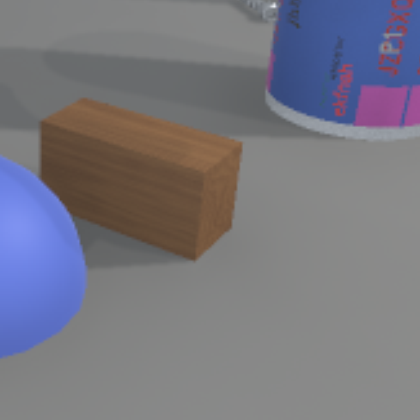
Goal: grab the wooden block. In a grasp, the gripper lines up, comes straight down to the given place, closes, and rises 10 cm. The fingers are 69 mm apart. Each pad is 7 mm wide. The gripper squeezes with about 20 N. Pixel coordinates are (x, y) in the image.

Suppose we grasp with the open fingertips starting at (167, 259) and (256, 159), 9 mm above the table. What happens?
It's held firmly, and lifts cleanly.
